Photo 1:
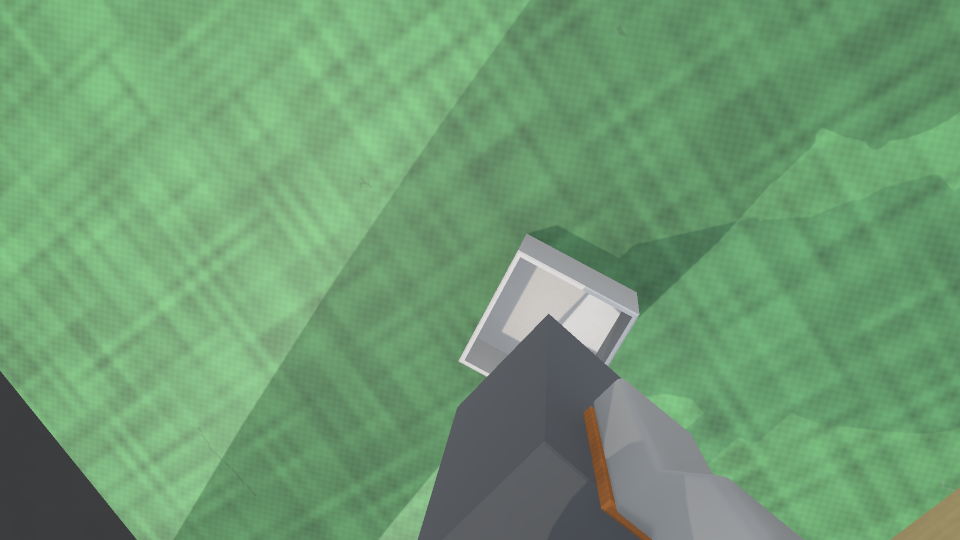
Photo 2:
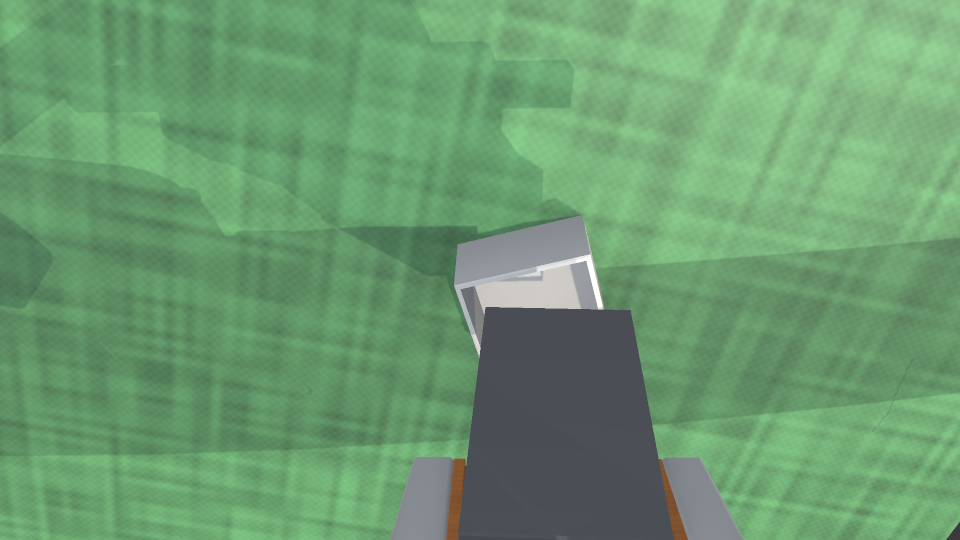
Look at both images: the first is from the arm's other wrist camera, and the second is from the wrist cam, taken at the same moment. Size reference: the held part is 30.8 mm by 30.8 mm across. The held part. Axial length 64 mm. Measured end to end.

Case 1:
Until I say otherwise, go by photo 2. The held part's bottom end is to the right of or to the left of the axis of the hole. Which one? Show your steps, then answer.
Tip at (555, 366), hole at (537, 326)
Gap along the axis ≈ 25.6 mm
Pushed straight in, it lands at (549, 303)
Its miss has a component of 13.5 px to the right
Scale that way ≈ 3.97 px/mm
Offset = 13.5 / 3.97 = 3.4 mm
Answer: Right

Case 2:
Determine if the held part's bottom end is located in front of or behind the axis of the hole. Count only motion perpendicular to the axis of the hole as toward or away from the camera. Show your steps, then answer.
Photo 2: tip at (555, 366), hole at (537, 326)
Photo 1: tip at (552, 404), hole at (546, 339)
Let g be the gap along the axis, d the offset away from photo 2's camera, and s the offset to the right in photo 2
s ≈ 3.4 mm
In photo 2 it looks 9.2 mm out along the axis: 0.58 g + 0.82 d - 0.01 s = 9.2
In photo 1 it looks 4.8 mm across the axis (right is positive): -0.91 d - 0.42 s = 4.8
Solving: g = 25.6 mm, d = -6.8 mm
Answer: In front

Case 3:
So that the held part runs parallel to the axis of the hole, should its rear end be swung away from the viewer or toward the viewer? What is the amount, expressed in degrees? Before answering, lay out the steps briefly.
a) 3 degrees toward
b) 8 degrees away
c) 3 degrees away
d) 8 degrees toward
If it were straight, the held part would be seen about 38° from end-on
It's seen about 35° from end-on
Its rear end leans 38 - 35 = 3° toward the viewer, so its tip points away from the viewer
Answer: c

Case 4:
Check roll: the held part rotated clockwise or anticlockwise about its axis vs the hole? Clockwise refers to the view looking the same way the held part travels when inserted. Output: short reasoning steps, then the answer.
Across its tip, its midline runs from (486, 365) to (625, 368)
Matched to the hole, that would run from (488, 379) to (624, 354)
So it's rolled about 15° clockwise
Answer: Clockwise

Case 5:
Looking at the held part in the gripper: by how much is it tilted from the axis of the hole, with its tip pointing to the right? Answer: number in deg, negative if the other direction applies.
2

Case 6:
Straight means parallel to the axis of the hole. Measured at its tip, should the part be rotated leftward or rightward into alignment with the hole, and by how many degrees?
Leftward, 2°
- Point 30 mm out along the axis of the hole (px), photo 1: (535, 383)
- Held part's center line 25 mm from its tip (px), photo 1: (551, 455)
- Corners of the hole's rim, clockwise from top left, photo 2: (460, 289), (586, 260), (611, 362), (493, 386)
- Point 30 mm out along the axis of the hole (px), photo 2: (543, 404)
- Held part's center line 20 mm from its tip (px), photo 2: (556, 425)
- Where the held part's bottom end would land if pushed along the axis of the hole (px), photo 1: (559, 364)

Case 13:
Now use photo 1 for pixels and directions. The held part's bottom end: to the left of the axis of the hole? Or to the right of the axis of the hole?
Right

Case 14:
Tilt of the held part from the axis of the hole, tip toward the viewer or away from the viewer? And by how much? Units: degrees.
1 degree away

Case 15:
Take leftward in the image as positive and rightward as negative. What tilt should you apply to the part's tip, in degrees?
-4°

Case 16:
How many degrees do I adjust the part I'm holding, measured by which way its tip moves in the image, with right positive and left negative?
4°
